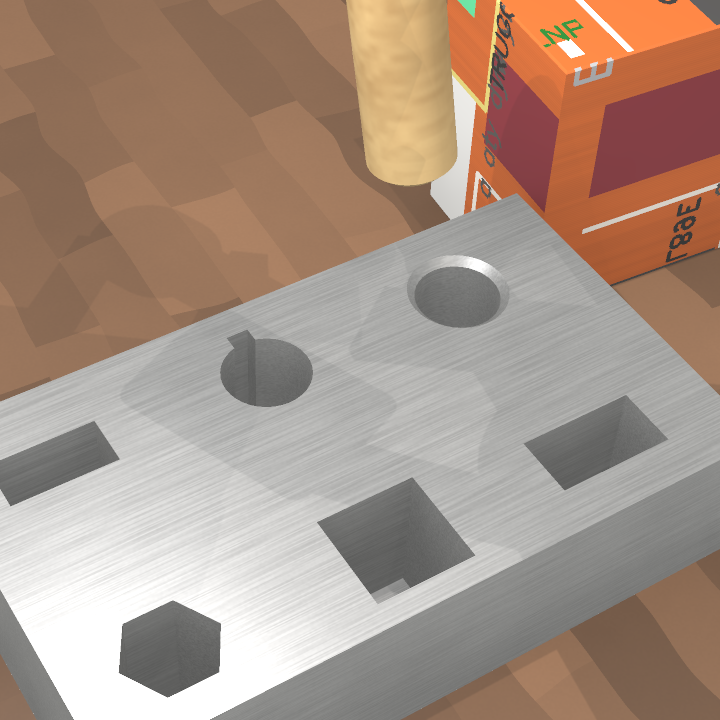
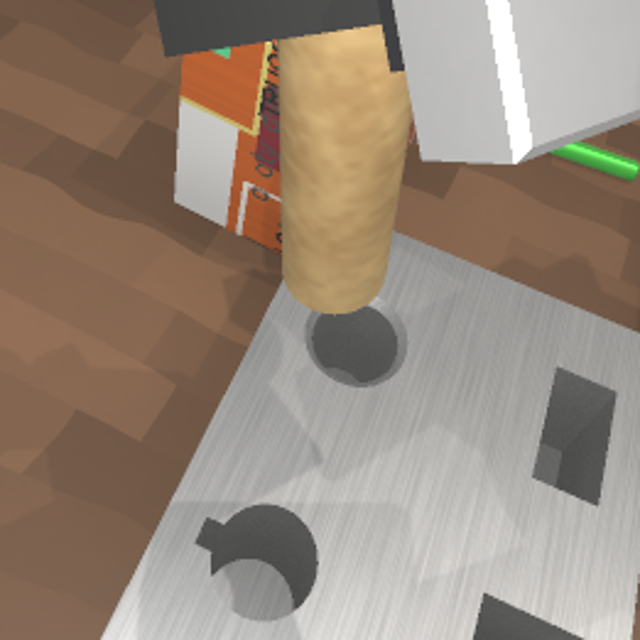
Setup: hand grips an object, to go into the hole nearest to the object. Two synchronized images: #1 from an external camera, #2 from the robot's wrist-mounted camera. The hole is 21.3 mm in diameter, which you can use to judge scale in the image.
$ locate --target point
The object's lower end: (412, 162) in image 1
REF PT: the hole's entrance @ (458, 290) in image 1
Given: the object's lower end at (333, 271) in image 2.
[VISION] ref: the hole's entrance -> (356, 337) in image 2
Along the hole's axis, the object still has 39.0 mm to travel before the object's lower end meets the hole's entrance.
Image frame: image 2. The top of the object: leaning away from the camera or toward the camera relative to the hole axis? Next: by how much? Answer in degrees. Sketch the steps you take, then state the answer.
Tip at (333, 271)
50 mm back along its center line: (344, 118)
If it were straight, that would be at (384, 108)
The difference has a component of 20.4 px toward the camera
At about 4.52 px/mm, that's 20.4 / 4.52 = 4.5 mm
Its top leans asin(4.5 / 50) = 5° that way, so its tip points away from the camera
Answer: 5° toward
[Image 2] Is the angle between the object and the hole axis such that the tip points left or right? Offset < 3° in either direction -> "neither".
right
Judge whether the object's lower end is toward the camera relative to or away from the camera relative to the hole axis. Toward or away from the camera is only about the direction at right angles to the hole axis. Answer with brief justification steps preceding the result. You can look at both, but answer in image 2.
Image 2: tip at (333, 271), hole at (356, 337)
Image 1: tip at (412, 162), hole at (458, 290)
Let g be the gap along the axis, d the offset away from image 2's camera, and s the offset to the right in image 2
s ≈ -9.5 mm
In image 2 it looks 10.4 mm out along the axis: 0.5 g + 0.87 d + 0.04 s = 10.4
In image 1 it looks 28.0 mm out along the axis: 0.71 g + 0.47 d - 0.52 s = 28.0
Solving: g = 39.2 mm, d = -10.1 mm
Answer: toward
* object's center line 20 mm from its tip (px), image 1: (405, 91)
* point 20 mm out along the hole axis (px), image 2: (372, 294)
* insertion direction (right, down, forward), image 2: [-0.17, 0.67, 0.72]
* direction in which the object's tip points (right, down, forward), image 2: [-0.05, 0.64, 0.77]
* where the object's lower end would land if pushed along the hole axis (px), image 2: (306, 359)
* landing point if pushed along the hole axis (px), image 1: (402, 283)
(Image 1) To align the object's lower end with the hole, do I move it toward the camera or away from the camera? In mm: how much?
0.6 mm toward
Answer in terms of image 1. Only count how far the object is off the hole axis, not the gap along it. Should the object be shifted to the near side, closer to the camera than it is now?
Yes
